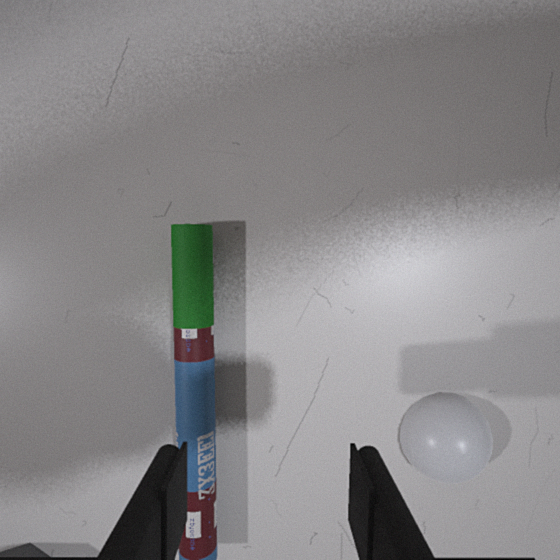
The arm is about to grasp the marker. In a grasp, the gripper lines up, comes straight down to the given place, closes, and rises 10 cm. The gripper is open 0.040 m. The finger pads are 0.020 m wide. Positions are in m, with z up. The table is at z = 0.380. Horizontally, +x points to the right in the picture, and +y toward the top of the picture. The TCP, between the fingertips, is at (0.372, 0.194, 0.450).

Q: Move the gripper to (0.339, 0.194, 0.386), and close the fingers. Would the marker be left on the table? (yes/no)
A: no

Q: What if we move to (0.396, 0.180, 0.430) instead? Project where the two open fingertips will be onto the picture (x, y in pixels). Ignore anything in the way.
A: (282, 485) and (413, 486)
